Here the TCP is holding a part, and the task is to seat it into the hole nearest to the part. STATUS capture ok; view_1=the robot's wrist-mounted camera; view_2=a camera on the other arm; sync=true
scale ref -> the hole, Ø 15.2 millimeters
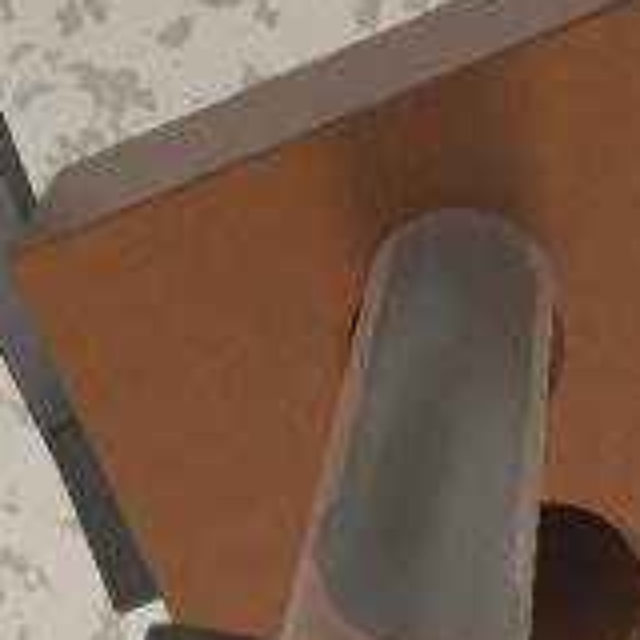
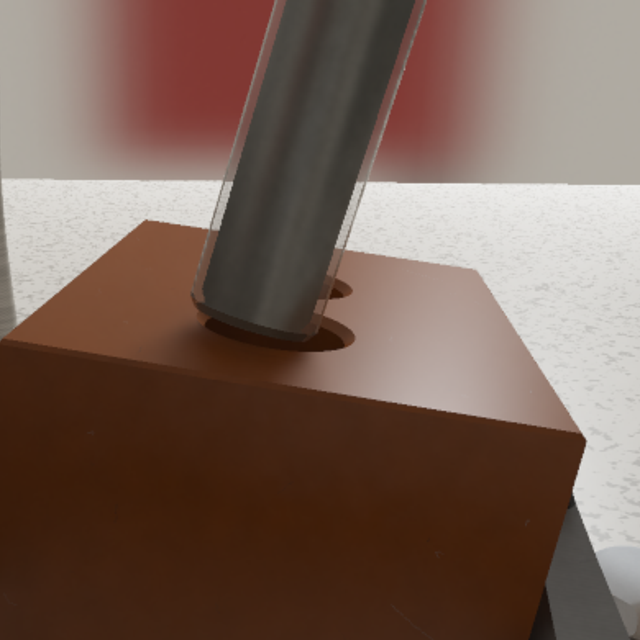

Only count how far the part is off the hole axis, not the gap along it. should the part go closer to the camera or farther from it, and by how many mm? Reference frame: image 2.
farther from the camera, 4 mm

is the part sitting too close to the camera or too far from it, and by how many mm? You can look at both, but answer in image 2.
too close to the camera, 4 mm

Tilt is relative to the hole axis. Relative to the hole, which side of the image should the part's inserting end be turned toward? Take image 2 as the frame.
Right

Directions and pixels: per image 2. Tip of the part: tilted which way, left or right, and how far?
8° to the left

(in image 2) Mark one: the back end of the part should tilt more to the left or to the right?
left

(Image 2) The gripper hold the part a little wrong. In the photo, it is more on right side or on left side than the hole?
Left side

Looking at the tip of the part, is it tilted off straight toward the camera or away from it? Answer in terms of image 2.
Toward

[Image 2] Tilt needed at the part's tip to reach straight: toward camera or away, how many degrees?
Away, 6°

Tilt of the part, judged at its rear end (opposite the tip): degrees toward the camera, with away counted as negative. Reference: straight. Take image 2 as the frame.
-6°
